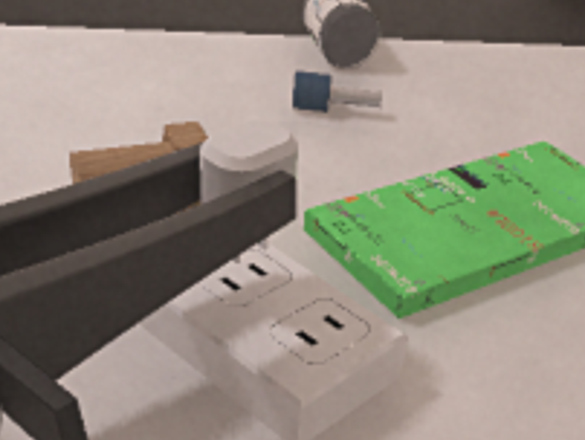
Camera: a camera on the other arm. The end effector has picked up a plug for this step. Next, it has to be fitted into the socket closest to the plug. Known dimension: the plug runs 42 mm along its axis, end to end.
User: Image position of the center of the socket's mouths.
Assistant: (244,276)

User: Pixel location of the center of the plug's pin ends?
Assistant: (246,252)

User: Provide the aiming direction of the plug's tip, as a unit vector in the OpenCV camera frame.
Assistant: [-0.10, 0.67, 0.73]

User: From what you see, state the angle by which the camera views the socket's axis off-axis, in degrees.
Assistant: 53

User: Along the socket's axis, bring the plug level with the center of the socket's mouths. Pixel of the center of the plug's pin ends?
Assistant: (245,278)

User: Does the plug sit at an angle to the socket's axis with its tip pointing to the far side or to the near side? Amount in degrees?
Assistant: 0°

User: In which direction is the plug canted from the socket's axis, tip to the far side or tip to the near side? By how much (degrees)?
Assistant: 0°

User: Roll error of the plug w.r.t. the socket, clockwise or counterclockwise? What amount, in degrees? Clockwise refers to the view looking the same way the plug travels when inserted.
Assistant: Can't tell exactly from this view: probably between 14° clockwise and 14° counterclockwise. A closer look or another angle would help.
